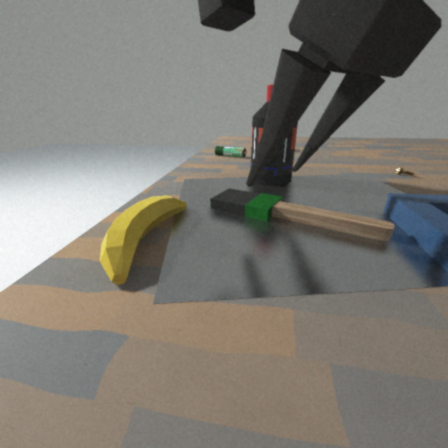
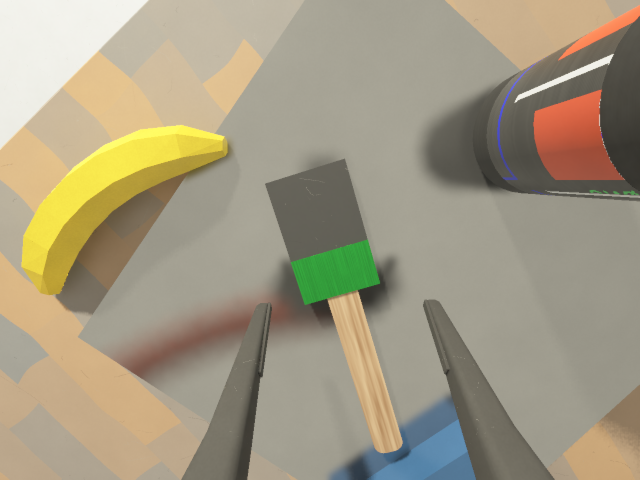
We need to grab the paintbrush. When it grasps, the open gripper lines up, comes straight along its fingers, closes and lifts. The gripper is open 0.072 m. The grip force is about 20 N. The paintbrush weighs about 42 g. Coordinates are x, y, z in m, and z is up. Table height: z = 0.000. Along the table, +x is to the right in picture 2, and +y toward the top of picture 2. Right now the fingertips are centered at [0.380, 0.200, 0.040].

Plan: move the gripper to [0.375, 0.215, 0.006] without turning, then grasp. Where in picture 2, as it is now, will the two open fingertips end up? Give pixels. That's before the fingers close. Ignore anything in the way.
[271, 256] and [397, 253]

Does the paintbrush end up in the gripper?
Yes.

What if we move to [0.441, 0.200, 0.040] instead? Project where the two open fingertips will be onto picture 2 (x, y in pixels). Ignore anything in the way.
[399, 305] and [552, 302]

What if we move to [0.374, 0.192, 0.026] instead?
[263, 307] and [401, 304]

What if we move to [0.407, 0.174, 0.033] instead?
[328, 347] and [469, 344]

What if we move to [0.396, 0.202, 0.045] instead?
[303, 305] and [461, 302]
